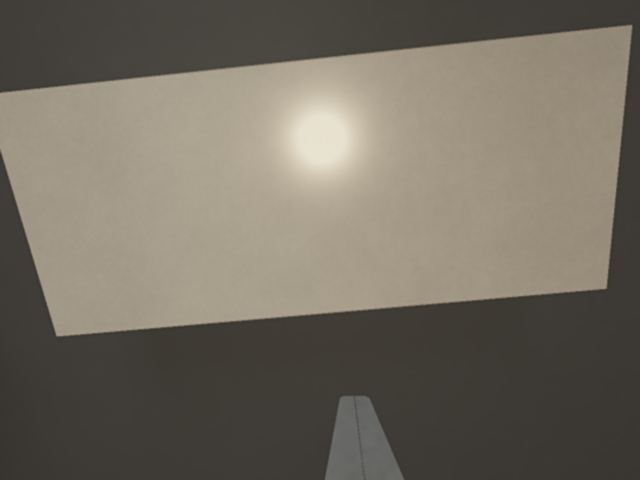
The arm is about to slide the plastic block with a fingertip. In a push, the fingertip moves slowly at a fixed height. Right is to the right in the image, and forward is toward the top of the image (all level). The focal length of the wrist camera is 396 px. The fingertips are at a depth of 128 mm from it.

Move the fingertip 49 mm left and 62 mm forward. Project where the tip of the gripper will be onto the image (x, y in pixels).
(183, 212)

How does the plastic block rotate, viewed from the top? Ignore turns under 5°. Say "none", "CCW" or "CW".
CW
